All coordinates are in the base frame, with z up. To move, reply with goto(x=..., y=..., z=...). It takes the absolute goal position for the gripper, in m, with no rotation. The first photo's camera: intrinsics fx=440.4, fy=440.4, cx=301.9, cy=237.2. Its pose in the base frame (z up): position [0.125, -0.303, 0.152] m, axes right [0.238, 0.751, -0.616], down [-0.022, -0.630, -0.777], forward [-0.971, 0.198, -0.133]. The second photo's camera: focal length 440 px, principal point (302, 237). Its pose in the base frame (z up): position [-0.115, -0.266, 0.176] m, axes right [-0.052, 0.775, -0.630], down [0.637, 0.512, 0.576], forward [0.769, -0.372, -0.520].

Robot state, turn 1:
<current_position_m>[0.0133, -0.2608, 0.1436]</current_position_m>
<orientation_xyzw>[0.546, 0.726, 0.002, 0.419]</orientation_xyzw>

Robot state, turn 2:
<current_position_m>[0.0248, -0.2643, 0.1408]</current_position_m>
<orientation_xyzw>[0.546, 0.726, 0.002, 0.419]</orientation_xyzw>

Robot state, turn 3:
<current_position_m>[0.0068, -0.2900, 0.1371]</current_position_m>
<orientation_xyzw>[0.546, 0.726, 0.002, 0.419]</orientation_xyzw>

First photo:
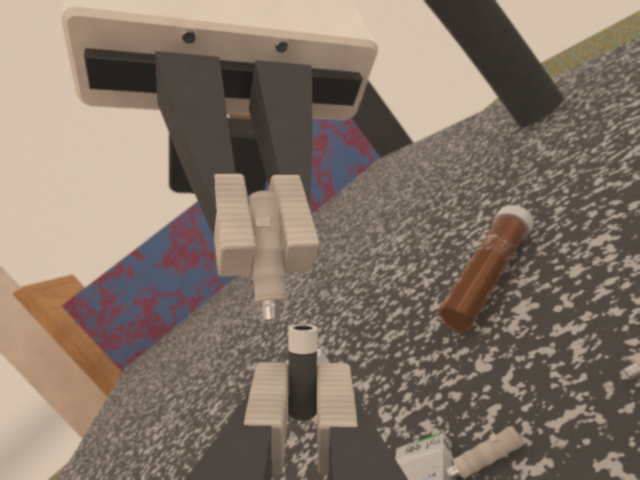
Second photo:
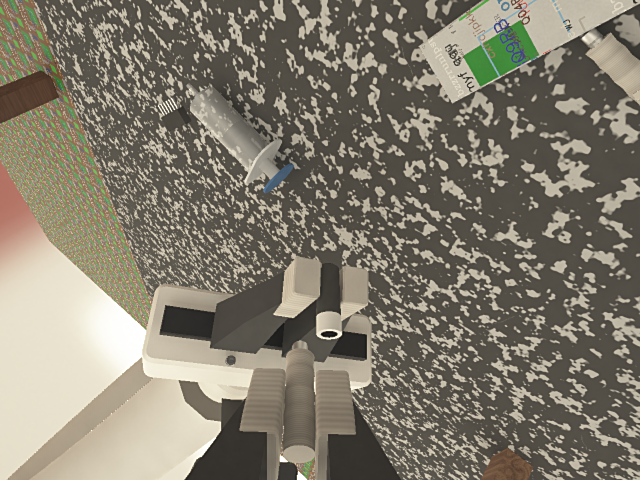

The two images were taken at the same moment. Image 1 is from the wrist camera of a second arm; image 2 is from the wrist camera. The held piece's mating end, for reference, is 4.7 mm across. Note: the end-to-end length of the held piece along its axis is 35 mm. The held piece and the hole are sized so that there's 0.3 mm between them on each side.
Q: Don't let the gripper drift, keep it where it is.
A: goto(x=0.0068, y=-0.2900, z=0.1371)
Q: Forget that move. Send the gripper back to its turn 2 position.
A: goto(x=0.0248, y=-0.2643, z=0.1408)
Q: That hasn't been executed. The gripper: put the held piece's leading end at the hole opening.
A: goto(x=0.0045, y=-0.2850, z=0.1292)
